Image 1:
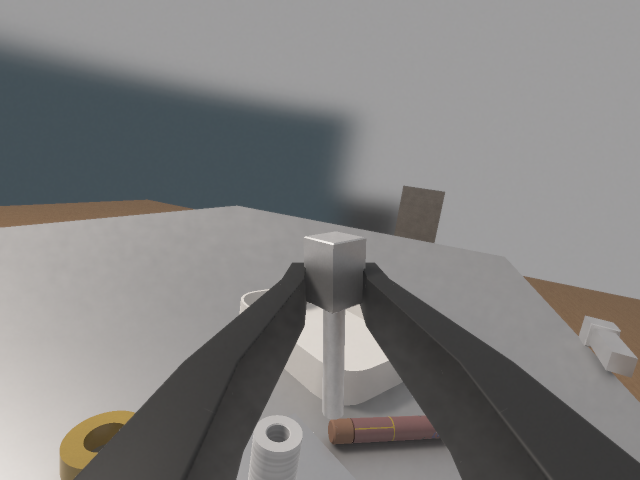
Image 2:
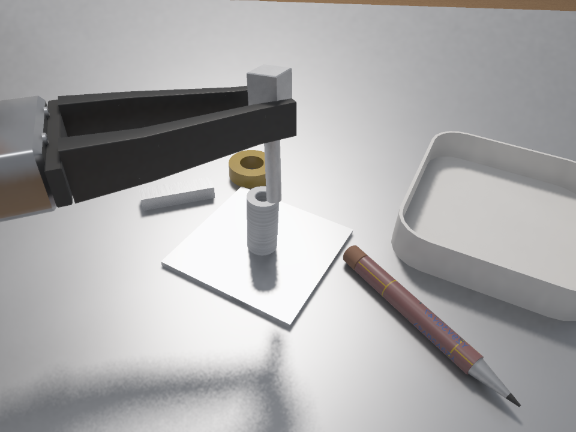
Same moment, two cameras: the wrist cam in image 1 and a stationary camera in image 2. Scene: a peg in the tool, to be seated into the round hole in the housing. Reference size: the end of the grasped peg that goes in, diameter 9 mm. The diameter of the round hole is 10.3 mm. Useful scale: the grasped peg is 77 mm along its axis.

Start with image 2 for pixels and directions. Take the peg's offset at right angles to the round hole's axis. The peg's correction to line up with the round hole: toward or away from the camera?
Away

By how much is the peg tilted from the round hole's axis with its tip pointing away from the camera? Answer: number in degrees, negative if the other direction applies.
-7.2

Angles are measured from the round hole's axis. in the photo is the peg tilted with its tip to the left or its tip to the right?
right

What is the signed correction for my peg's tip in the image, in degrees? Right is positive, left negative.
-3.6°

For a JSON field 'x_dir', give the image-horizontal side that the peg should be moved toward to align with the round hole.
left

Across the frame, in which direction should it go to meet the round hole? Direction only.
left
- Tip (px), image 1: [333, 412]
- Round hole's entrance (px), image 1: [278, 432]
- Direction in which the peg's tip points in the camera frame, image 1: [0.00, 0.98, 0.21]
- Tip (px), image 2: [274, 199]
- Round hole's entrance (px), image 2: [263, 196]
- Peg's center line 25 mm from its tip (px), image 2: [272, 161]
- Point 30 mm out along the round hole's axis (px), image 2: [263, 157]
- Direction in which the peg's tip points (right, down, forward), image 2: [0.02, 0.84, 0.55]
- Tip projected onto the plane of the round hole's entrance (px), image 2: [273, 217]
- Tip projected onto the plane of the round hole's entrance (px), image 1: [328, 441]
